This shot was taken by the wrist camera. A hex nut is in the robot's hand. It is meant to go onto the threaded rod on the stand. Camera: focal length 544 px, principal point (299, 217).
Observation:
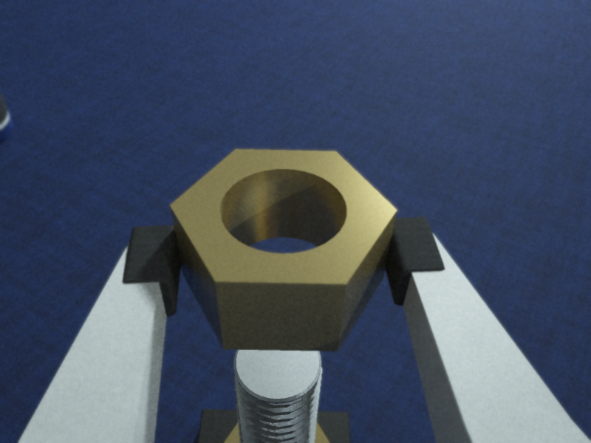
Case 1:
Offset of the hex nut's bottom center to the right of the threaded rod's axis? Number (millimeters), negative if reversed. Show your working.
Bottom at (283, 276), threaded rod at (277, 360)
Gap along the axis ≈ 33.4 mm
Pushed straight on, it lands at (281, 360)
Its miss has a component of 4.0 px right
Scale that way ≈ 3.81 px/mm
Offset = 4.0 / 3.81 = 1.0 mm
Answer: +1.0
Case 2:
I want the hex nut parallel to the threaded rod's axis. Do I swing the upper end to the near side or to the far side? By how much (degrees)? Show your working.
If it were straight, the hex nut would be seen about 41° from end-on
It's seen about 41° from end-on
Its upper end leans 41 - 41 = 0°
Answer: 0°
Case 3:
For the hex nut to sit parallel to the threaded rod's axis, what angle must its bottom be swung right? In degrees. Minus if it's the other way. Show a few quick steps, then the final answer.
Bottom at (283, 276)
20 mm back along its center line: (283, 209)
If it were straight, that would be at (284, 209)
The difference has a component of 0.6 px left
At about 5.11 px/mm, that's 0.6 / 5.11 = 0.1 mm
Its upper end leans asin(0.1 / 20) = 0° that way
Answer: 0
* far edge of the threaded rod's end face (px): (278, 326)
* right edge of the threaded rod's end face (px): (319, 360)
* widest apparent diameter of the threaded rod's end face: 83 px
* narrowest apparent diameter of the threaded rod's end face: 72 px
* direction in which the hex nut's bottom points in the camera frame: [-0.03, 0.74, 0.68]
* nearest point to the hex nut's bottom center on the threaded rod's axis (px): (278, 276)
